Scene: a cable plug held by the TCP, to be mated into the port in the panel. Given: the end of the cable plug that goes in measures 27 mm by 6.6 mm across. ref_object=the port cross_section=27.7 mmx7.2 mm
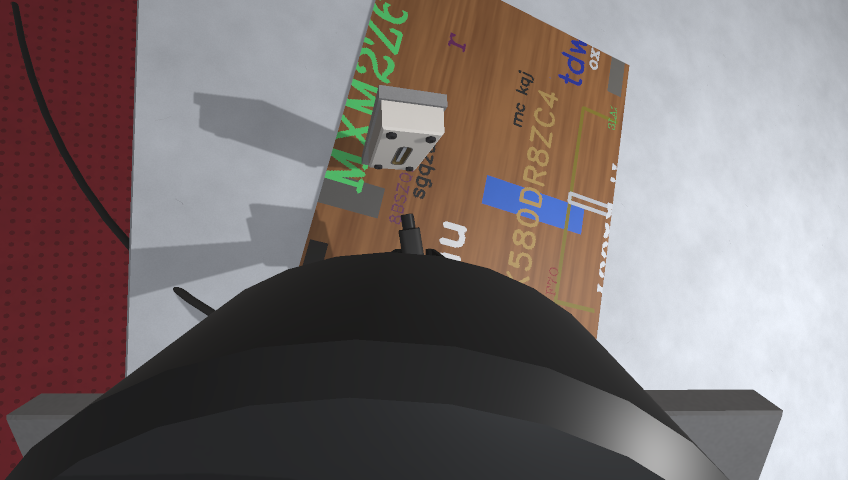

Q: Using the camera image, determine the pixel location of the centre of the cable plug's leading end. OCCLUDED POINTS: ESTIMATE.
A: x=407, y=215
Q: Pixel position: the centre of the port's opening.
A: x=401, y=156
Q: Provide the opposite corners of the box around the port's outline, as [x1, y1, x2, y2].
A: [392, 147, 411, 164]
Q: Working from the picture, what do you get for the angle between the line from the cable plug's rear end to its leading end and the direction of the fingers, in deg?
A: 76°
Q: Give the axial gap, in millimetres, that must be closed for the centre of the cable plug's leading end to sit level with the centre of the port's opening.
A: 36.7 mm
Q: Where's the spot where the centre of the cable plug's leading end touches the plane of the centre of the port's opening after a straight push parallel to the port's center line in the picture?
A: x=406, y=151
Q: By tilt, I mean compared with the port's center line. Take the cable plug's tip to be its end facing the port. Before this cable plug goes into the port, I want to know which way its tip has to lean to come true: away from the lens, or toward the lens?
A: Away from the lens
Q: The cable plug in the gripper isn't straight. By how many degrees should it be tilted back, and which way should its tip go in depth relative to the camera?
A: 7°, tip away from the camera
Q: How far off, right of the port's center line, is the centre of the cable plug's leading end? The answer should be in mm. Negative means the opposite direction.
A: 3.0
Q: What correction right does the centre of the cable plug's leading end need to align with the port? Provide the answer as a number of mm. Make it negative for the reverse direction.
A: -3.0
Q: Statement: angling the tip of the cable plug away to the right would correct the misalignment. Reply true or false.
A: true
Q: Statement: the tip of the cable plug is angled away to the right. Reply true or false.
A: false
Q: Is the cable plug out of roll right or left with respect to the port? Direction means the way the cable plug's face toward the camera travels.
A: Left
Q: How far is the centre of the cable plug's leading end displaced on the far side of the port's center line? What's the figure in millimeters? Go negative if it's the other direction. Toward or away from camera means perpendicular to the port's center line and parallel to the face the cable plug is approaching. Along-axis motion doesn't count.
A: -8.3
